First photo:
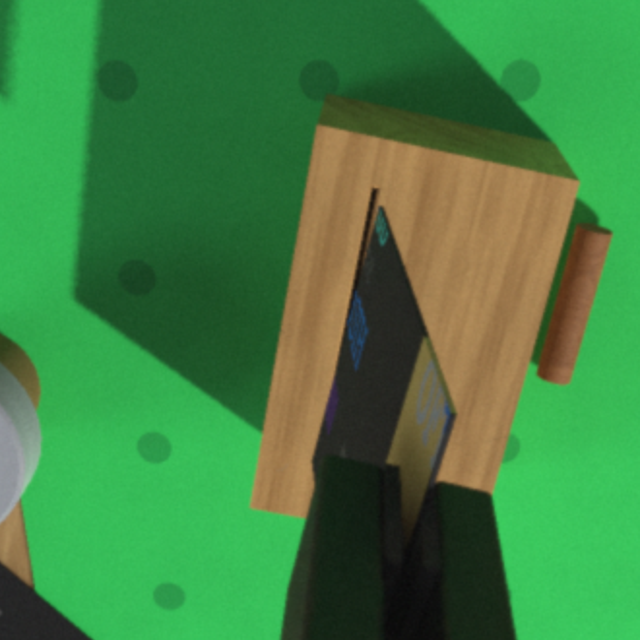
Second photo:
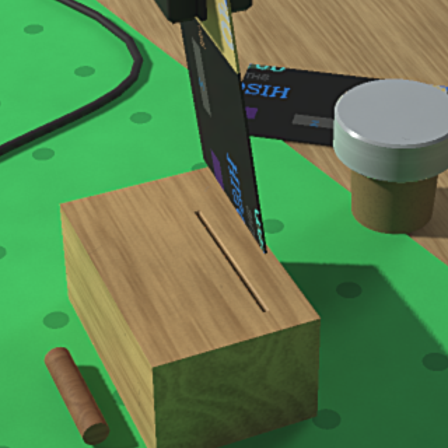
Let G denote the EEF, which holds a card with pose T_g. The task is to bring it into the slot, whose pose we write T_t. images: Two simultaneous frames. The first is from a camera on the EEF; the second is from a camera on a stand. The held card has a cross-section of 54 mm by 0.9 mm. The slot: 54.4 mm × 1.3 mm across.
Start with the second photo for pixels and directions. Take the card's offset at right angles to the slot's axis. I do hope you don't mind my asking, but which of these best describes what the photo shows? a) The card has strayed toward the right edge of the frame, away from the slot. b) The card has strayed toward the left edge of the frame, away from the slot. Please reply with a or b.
a
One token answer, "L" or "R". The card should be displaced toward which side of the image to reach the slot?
L
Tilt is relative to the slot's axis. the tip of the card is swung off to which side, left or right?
right
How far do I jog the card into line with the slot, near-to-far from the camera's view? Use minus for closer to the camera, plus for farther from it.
+2 mm
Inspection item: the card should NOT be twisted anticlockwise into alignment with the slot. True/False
False
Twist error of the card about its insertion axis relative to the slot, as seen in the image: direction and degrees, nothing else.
clockwise 3°
